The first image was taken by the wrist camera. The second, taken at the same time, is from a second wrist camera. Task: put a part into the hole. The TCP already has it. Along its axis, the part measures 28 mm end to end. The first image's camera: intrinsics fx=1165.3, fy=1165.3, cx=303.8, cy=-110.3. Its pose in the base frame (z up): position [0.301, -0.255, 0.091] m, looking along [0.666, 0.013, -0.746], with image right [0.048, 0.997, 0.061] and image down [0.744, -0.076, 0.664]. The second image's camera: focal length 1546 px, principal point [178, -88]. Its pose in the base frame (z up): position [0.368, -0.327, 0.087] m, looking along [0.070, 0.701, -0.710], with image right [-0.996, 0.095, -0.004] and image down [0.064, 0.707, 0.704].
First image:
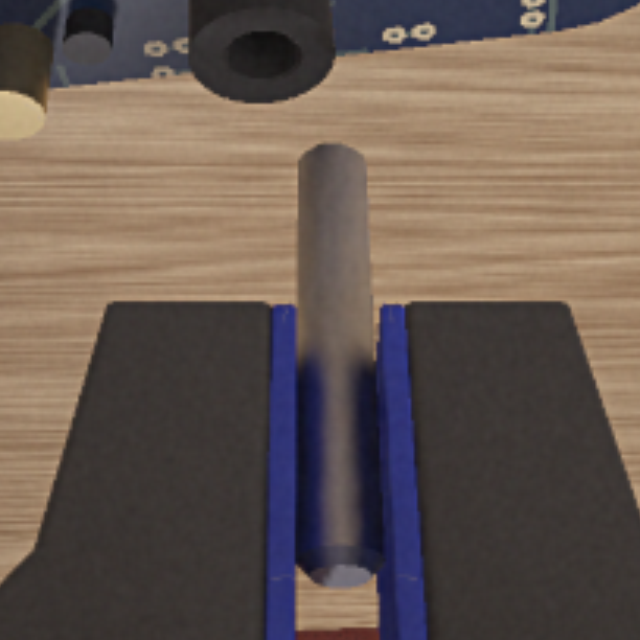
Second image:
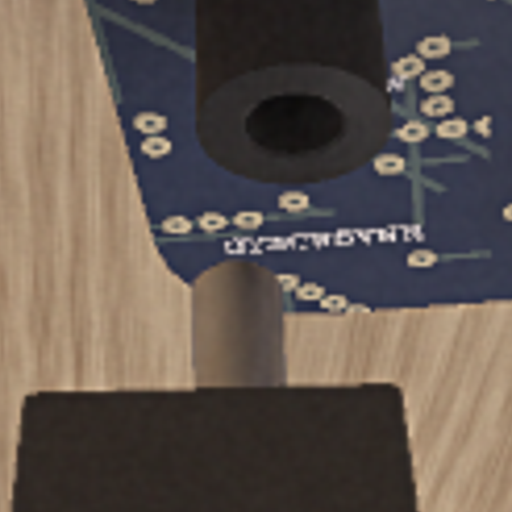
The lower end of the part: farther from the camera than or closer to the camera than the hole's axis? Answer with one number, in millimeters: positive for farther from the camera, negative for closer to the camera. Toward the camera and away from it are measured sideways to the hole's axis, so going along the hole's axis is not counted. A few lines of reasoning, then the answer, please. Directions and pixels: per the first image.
The first image: leading end at [331, 156], hole at [262, 57]
The second image: leading end at [236, 278], hole at [294, 127]
Let g be the gap along the axis, d the offset away from the first image's camera, and s the offset to the right in the first image
s ≈ 4.6 mm
In the first image it looks 7.3 mm out along the axis: 0.76 g + 0.65 d - 0.02 s = 7.3
In the second image it looks -3.6 mm across the axis (right is positive): -1.0 d = -3.6
Solving: g = 6.6 mm, d = 3.6 mm
Answer: 3.6
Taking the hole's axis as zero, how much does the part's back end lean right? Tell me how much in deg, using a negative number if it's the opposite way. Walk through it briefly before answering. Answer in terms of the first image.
Leading end at [331, 156]
20 mm back along its center line: [337, 436]
If it were straight, that would be at [358, 437]
The difference has a component of 20.3 px left
At about 16.83 px/mm, that's 20.3 / 16.83 = 1.2 mm
Its back end leans asin(1.2 / 20) = 3° that way, so its leading end points right
Answer: -3
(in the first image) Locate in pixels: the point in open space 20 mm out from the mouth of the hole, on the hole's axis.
[273, 308]
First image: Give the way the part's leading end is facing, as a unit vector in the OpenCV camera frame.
[0.00, -0.66, 0.75]
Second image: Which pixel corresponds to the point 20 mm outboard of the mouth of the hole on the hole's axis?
[315, 471]
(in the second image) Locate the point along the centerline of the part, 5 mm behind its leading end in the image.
[239, 358]
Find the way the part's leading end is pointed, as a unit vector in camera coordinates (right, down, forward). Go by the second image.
[0.00, -0.66, 0.75]
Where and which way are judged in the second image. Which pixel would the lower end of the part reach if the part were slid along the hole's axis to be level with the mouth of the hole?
[234, 178]
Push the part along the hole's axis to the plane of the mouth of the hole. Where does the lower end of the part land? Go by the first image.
[324, 84]
